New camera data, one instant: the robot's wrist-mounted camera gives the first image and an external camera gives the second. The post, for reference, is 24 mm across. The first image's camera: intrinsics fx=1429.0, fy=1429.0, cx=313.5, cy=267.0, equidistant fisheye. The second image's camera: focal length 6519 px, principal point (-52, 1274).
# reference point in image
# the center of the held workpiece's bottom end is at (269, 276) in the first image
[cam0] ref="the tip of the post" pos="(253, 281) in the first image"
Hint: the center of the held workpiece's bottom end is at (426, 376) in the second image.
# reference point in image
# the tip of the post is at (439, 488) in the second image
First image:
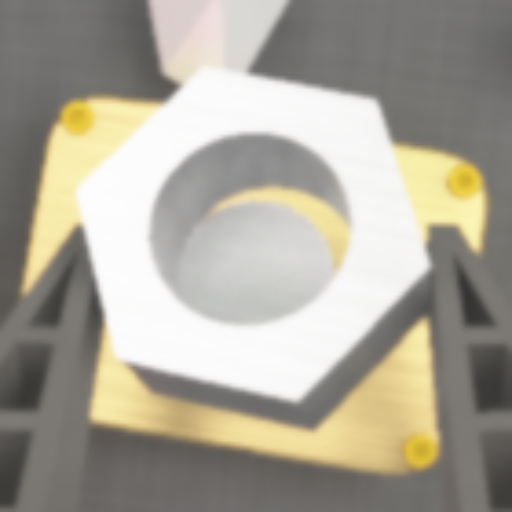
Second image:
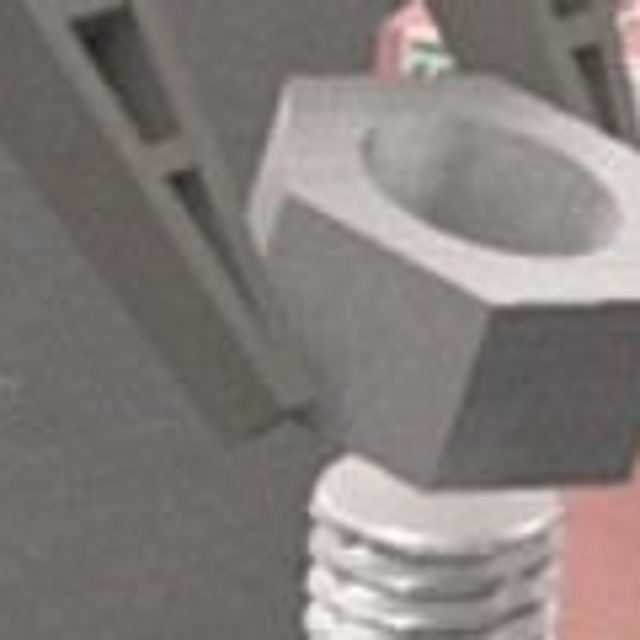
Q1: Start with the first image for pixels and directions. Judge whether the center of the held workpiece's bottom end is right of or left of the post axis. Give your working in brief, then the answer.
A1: Lower end at (269, 276), post at (253, 281)
Gap along the axis ≈ 12.0 mm
Pushed straight on, it lands at (272, 280)
Its miss has a component of 18.8 px right
Scale that way ≈ 7.04 px/mm
Offset = 18.8 / 7.04 = 2.7 mm
Answer: Right
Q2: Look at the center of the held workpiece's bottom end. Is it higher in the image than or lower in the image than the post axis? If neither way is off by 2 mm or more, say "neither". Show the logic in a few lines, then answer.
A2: Lower end at (269, 276), post at (253, 281)
Gap along the axis ≈ 12.0 mm
Pushed straight on, it lands at (272, 280)
Its miss has a component of 0.6 px up in the image
Scale that way ≈ 7.04 px/mm
Offset = 0.6 / 7.04 = 0.1 mm
Answer: neither
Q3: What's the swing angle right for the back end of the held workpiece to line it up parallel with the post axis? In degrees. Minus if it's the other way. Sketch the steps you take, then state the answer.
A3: Lower end at (269, 276)
20 mm back along its center line: (249, 228)
If it were straight, that would be at (264, 268)
The difference has a component of 15.6 px left
At about 8.33 px/mm, that's 15.6 / 8.33 = 1.9 mm
Its back end leans asin(1.9 / 20) = 5° that way, so its lower end points right
Answer: 5
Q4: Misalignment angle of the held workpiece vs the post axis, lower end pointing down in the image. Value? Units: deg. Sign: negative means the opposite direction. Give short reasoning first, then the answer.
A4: Lower end at (269, 276)
20 mm back along its center line: (249, 228)
If it were straight, that would be at (264, 268)
The difference has a component of 40.6 px up in the image
At about 8.32 px/mm, that's 40.6 / 8.32 = 4.9 mm
Its back end leans asin(4.9 / 20) = 14° that way, so its lower end points down in the image
Answer: 14
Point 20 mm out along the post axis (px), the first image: (246, 273)
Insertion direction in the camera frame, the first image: [0.00, 0.05, 1.00]
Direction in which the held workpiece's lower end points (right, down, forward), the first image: [0.09, 0.30, 0.95]
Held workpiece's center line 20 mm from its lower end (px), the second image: (490, 189)
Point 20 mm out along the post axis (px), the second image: (451, 288)
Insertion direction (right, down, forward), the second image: [-0.02, 0.86, 0.51]
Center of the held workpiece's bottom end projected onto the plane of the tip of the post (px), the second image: (419, 496)
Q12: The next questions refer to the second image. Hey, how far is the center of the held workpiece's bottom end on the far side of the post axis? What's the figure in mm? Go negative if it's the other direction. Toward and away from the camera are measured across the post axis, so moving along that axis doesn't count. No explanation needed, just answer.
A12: -2.0
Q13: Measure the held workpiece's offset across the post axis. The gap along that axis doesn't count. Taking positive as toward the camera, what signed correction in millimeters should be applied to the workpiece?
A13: -2.0 mm
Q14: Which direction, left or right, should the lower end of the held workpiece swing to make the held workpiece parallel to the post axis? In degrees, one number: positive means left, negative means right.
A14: -14
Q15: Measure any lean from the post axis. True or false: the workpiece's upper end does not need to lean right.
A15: true
